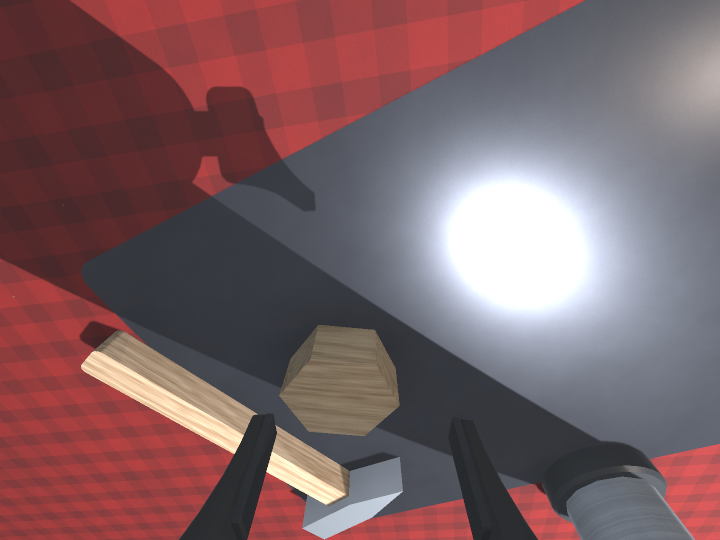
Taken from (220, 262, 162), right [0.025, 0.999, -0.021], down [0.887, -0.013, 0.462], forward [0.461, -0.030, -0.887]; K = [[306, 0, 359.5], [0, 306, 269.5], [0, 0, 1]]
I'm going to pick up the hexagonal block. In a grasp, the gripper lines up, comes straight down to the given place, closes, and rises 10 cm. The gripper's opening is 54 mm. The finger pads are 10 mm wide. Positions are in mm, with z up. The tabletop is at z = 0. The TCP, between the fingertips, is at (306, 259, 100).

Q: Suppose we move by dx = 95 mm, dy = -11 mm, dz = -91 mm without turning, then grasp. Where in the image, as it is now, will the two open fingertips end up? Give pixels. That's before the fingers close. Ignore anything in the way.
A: (314, 394) and (388, 396)

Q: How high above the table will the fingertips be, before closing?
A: 9 mm

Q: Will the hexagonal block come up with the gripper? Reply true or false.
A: false
